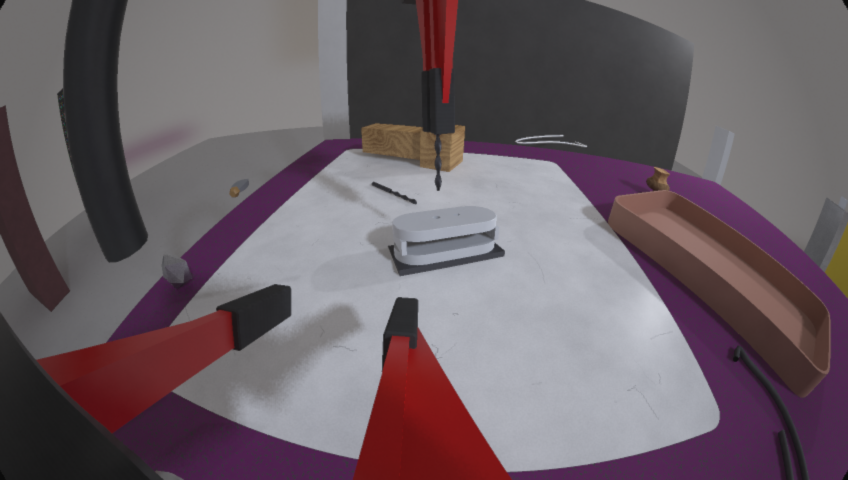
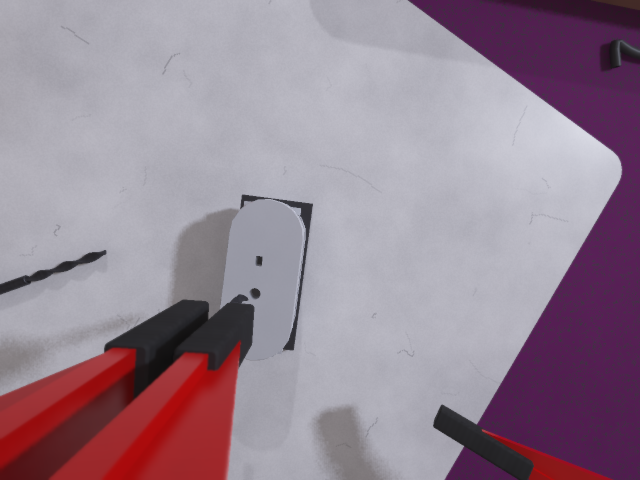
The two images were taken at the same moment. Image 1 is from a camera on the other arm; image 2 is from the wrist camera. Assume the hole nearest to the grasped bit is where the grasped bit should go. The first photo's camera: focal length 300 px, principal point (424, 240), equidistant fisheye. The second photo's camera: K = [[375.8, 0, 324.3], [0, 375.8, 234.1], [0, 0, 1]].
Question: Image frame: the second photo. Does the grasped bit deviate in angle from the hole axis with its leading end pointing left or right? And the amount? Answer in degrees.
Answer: 0°

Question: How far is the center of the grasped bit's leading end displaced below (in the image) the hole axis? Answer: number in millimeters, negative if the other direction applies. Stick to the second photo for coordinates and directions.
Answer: -2.0

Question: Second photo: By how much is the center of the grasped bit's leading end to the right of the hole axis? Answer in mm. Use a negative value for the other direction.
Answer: -1.3

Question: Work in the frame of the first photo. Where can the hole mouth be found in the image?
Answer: (436, 217)

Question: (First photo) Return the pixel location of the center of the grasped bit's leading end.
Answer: (438, 190)

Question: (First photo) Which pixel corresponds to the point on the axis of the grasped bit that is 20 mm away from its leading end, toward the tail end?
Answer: (438, 158)

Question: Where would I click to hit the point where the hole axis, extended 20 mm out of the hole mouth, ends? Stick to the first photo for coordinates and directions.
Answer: (436, 187)

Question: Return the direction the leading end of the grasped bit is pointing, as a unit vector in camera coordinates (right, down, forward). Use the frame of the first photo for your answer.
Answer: [0.02, 0.90, 0.43]

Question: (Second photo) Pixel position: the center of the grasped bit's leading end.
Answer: (242, 297)

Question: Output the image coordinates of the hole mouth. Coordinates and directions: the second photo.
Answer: (254, 293)

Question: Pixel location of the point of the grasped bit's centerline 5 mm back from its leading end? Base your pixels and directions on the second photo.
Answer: (240, 300)

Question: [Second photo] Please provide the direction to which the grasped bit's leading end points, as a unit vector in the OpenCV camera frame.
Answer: [-0.01, -0.04, 1.00]

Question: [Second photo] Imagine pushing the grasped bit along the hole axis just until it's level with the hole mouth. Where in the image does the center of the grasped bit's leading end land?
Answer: (251, 289)

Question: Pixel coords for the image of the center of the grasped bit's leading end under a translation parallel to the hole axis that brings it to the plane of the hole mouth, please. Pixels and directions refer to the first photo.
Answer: (438, 216)
